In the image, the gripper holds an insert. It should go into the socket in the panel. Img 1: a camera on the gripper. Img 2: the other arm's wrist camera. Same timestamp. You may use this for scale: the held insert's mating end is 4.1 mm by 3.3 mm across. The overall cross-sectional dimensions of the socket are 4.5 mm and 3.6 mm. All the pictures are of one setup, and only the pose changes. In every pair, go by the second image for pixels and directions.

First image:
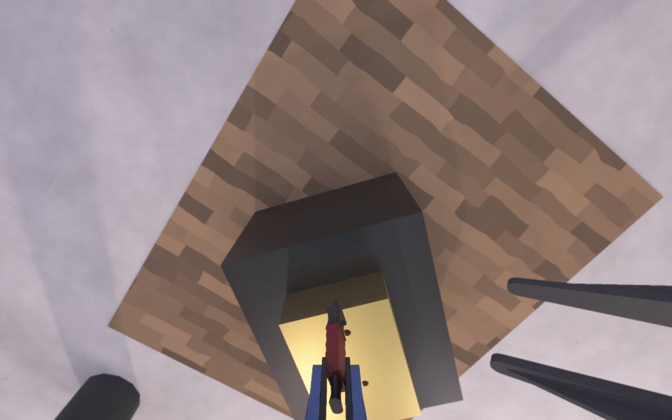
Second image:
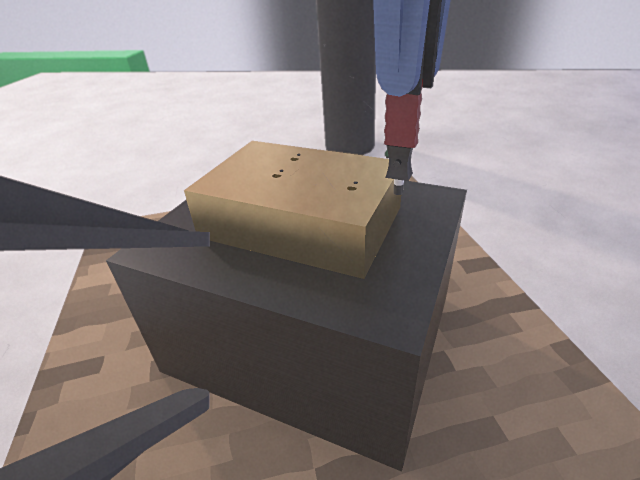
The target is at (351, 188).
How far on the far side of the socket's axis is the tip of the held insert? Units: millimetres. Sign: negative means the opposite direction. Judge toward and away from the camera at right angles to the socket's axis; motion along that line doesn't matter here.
-6.0
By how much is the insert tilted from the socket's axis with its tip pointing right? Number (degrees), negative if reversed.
1
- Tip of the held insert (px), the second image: (398, 192)

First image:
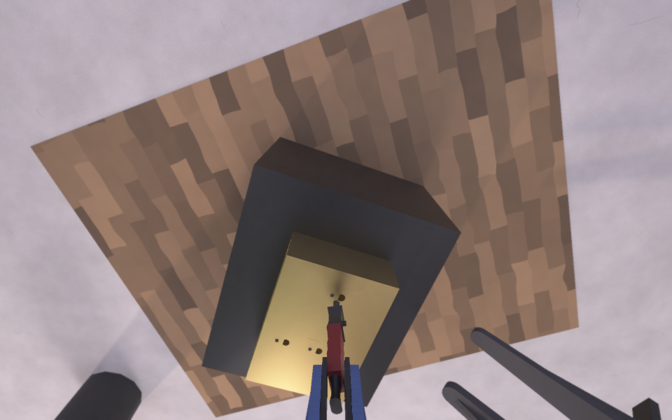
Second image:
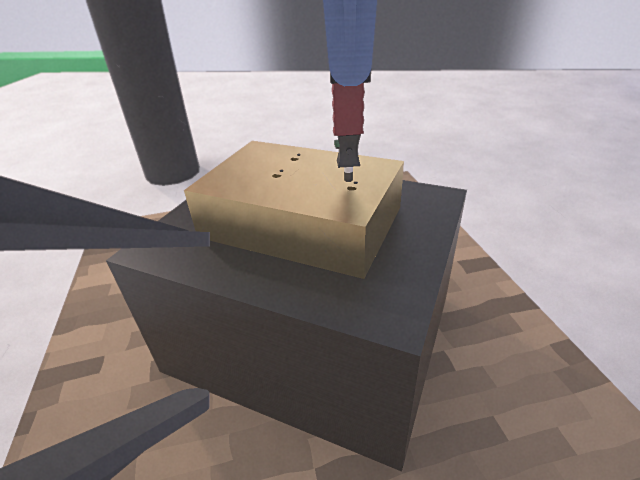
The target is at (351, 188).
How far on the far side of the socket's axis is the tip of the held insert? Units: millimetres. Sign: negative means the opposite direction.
2.7
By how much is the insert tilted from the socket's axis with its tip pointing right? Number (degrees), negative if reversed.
0
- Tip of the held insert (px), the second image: (348, 180)

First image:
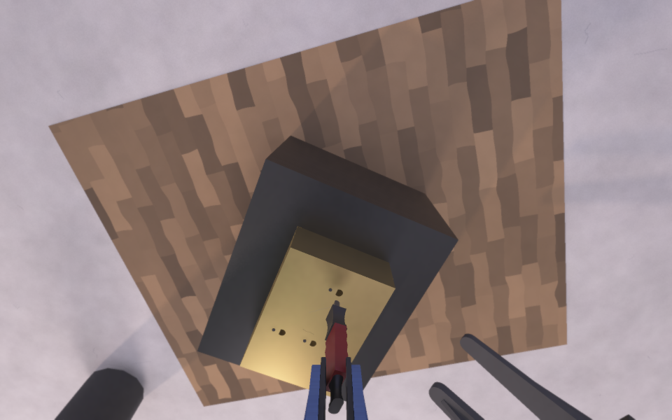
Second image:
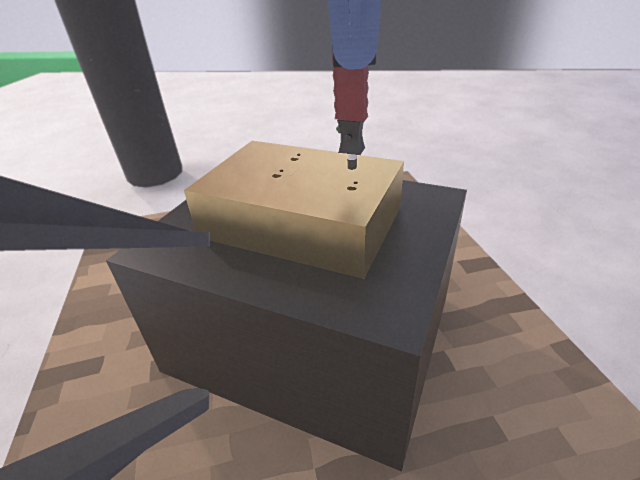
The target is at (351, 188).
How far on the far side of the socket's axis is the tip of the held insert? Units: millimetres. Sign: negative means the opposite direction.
1.4
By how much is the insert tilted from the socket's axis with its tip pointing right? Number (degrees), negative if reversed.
1
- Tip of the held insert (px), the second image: (352, 167)

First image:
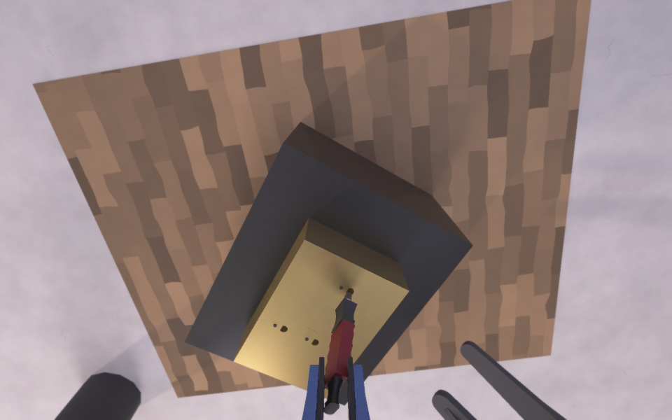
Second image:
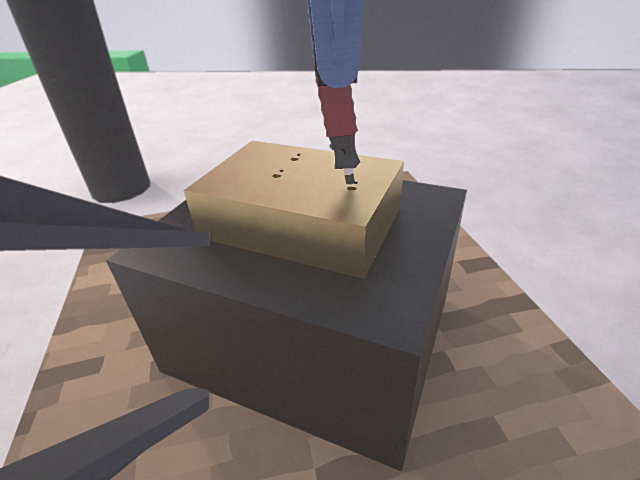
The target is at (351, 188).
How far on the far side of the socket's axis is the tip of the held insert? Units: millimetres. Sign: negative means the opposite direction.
0.9
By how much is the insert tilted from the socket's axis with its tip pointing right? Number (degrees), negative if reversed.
9
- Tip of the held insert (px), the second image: (350, 182)

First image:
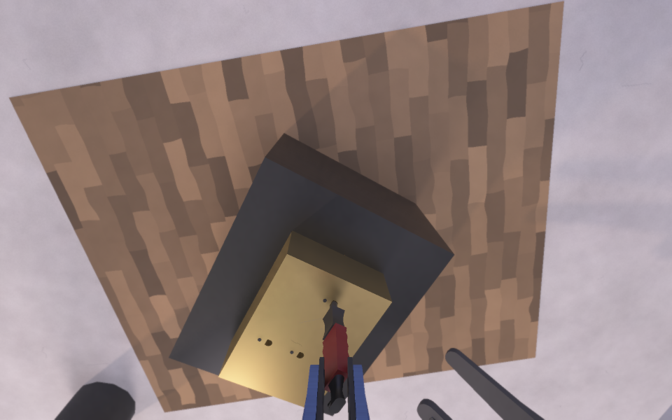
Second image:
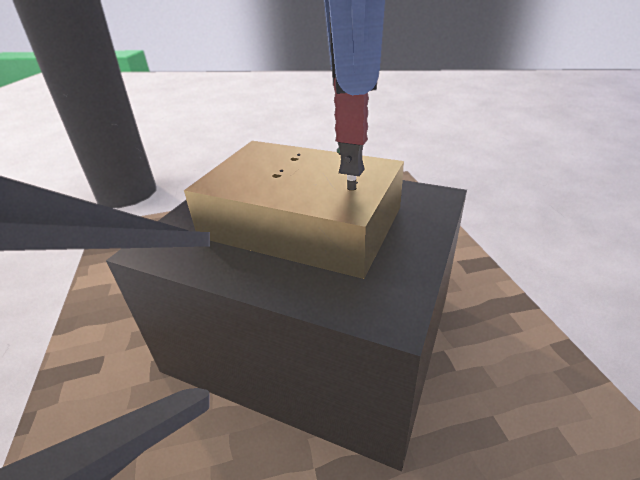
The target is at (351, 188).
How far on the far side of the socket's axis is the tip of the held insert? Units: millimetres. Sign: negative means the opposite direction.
0.0
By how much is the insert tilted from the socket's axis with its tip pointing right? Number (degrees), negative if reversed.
0
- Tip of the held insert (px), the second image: (351, 187)

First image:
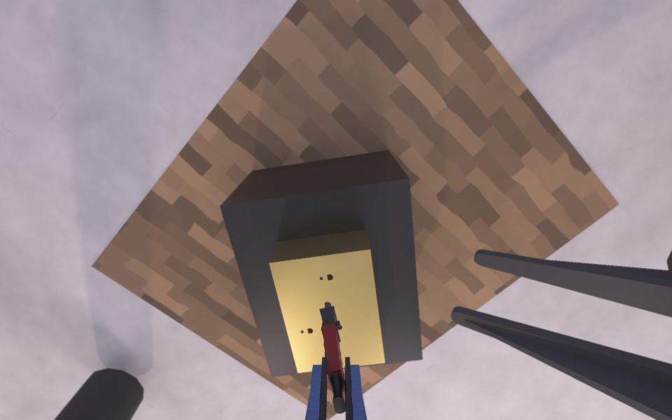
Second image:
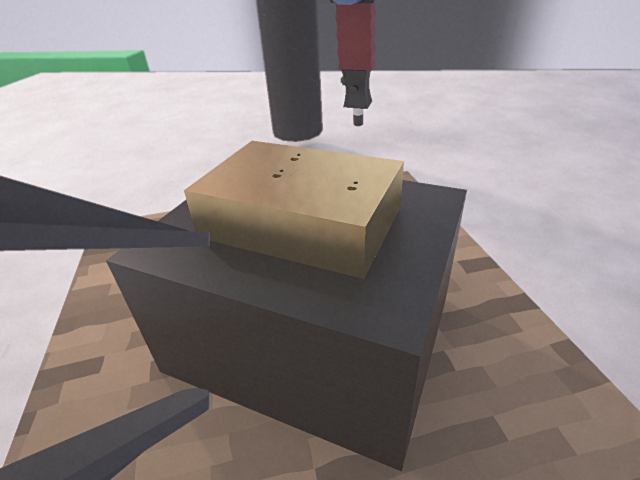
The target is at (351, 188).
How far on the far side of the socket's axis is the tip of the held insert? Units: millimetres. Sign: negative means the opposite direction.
-0.8
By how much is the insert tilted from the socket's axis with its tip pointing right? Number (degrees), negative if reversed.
2
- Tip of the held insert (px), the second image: (358, 124)
